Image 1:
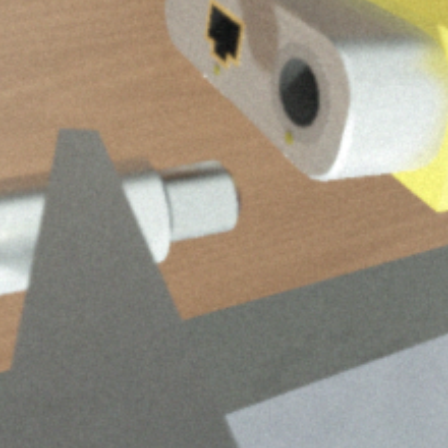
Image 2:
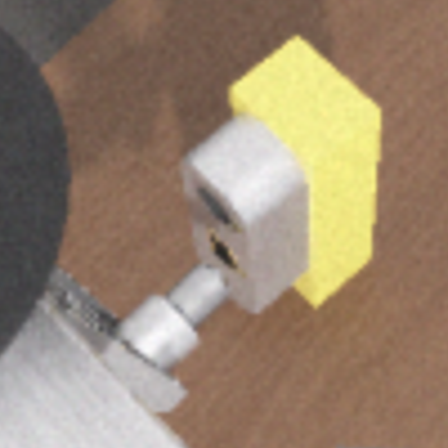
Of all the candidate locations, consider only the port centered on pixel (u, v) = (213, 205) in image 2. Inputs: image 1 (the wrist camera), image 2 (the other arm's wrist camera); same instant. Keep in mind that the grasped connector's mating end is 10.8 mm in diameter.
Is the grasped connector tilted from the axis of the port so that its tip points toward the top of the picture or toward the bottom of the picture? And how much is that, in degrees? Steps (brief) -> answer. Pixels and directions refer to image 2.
Tip at (218, 276)
20 mm back along its center line: (155, 337)
If it were straight, that would be at (150, 333)
The difference has a component of 5.8 px toward the bottom of the picture
At about 4.51 px/mm, that's 5.8 / 4.51 = 1.3 mm
Its rear end leans asin(1.3 / 20) = 4° that way, so its tip points toward the top of the picture
=> 4° up
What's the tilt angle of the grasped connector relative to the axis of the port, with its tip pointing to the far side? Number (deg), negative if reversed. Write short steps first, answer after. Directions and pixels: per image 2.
If it were straight, the grasped connector would be seen about 77° from end-on
It's seen about 76° from end-on
Its rear end leans 77 - 76 = 1° to the near side, so its tip points to the far side
=> 1
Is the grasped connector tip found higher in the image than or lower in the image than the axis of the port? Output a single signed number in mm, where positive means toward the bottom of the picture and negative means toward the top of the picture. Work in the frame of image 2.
13.3
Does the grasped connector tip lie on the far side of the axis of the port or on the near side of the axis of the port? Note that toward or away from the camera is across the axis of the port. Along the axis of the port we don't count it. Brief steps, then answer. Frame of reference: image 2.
Image 2: tip at (218, 276), port at (213, 205)
Image 1: tip at (229, 193), port at (298, 92)
Let g be the gap along the axis, d the offset away from image 2's camera, and s the offset downward in image 2
s ≈ 13.3 mm
In image 2 it looks 9.4 mm out along the axis: 0.97 g + 0.25 d - 0.01 s = 9.4
In image 1 it looks 15.0 mm across the axis (down is positive): -0.78 d + 0.62 s = 15.0
Solving: g = 12.1 mm, d = -8.7 mm
=> Near side
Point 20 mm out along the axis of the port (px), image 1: (189, 100)
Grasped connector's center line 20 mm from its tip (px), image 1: (112, 214)
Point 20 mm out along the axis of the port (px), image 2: (148, 258)
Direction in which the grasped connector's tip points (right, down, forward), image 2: [0.66, -0.65, 0.37]
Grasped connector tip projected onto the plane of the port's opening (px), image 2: (257, 243)
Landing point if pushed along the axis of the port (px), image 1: (293, 185)
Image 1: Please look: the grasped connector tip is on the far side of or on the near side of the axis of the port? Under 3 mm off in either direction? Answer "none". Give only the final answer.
Far side
